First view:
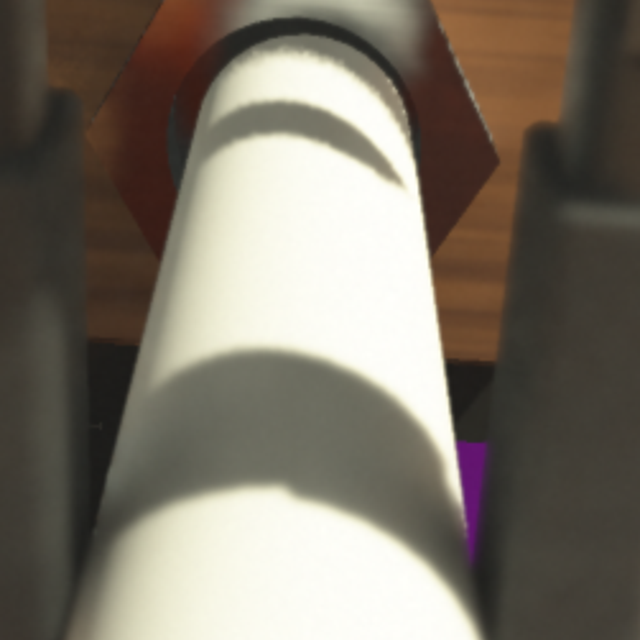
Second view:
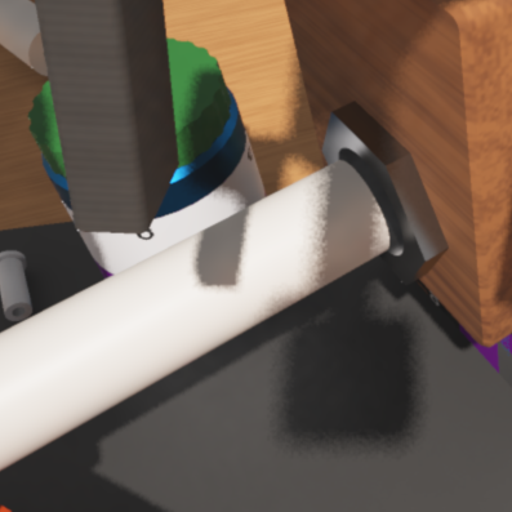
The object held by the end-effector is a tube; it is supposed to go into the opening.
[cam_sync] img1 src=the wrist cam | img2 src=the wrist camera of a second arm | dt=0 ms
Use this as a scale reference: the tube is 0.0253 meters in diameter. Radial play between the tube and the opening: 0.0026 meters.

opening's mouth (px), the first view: [294, 148]
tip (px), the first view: [303, 145]
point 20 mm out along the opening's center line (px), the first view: [290, 202]
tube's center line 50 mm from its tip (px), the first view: [295, 303]
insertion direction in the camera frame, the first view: [-0.02, -0.52, 0.86]
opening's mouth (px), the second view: [369, 201]
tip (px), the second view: [361, 205]
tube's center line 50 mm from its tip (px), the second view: [174, 306]
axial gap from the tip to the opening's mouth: 2.8 mm
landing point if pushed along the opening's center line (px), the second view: [371, 200]
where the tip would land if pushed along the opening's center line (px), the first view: [303, 138]

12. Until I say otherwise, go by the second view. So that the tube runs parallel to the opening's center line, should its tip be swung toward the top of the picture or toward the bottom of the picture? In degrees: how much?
0 degrees

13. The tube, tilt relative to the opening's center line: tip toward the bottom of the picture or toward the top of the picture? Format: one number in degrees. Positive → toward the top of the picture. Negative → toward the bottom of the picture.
0

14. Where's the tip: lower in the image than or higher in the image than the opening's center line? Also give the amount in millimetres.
higher, 0.1 mm

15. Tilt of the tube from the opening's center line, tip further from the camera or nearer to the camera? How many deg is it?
0 degrees

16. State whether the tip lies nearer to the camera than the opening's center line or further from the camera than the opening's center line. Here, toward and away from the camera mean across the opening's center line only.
nearer
